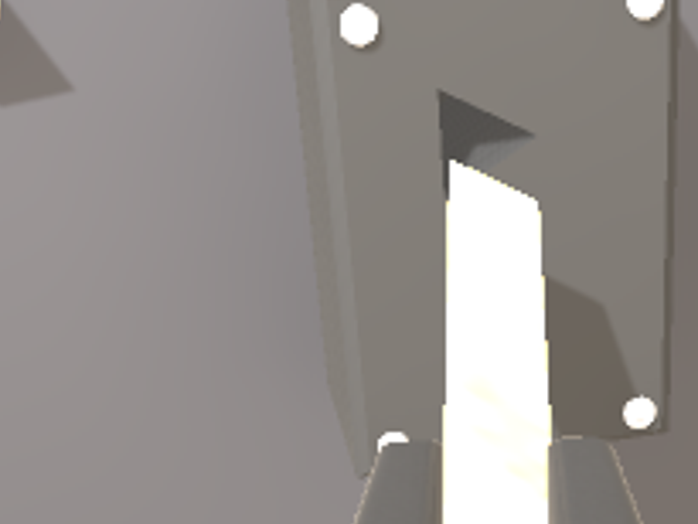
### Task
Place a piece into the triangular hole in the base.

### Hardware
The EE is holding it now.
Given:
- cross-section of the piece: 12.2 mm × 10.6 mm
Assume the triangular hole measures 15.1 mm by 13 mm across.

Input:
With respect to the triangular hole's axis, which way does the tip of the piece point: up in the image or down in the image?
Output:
up
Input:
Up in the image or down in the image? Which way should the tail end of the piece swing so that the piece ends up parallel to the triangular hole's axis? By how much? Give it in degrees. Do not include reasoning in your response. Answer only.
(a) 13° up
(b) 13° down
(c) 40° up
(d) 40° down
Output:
a
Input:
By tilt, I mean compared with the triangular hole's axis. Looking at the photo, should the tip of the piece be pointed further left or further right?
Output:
It should be pointed further left.
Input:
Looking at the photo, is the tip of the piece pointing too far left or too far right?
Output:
It's pointing too far right.
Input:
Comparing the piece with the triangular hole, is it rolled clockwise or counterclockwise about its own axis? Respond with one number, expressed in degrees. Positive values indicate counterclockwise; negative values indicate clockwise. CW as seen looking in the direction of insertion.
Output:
0
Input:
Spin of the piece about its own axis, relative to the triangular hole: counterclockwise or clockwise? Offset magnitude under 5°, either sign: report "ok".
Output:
ok
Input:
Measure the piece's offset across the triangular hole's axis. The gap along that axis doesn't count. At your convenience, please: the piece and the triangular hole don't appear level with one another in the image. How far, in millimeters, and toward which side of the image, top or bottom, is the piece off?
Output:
Toward the bottom, 1.1 mm
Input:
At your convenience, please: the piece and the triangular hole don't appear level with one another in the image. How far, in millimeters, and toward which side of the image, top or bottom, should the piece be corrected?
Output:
Toward the top, 1.1 mm
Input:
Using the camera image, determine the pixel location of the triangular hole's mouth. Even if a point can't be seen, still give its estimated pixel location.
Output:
[473, 142]
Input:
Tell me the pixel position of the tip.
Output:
[480, 200]
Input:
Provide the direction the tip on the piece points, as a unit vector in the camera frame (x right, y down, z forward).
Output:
[-0.03, -0.71, 0.70]
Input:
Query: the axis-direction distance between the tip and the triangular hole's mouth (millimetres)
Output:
17.9
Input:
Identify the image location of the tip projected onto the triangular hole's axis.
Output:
[505, 189]
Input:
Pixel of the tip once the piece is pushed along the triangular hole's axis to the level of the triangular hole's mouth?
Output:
[450, 153]
